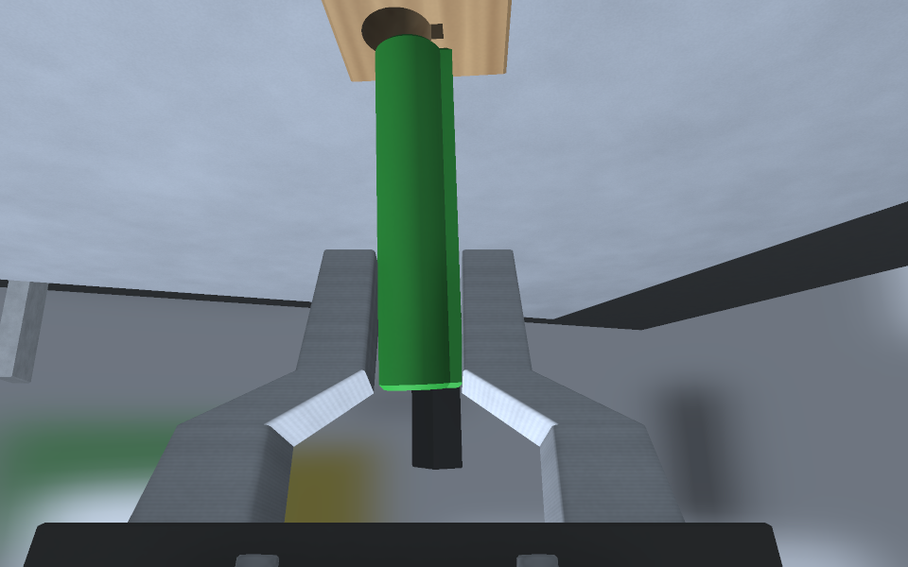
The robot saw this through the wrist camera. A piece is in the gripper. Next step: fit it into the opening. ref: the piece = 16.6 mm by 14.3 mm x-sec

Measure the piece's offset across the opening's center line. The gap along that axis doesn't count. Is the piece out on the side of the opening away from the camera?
Yes

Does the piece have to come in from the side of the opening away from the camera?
Yes

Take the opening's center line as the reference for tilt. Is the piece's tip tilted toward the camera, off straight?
Yes.

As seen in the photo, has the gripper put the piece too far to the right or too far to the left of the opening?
It has put it too far to the right.

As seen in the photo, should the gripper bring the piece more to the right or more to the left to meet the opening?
It should bring it more to the left.

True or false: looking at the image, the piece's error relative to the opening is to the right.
True

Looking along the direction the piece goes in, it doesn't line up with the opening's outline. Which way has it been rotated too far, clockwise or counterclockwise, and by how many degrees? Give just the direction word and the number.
clockwise 3

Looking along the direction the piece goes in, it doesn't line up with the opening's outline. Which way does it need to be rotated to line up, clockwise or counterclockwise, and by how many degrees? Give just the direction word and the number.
counterclockwise 3

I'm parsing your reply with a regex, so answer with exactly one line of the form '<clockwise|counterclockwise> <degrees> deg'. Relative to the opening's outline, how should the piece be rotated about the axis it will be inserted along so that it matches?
counterclockwise 3 deg
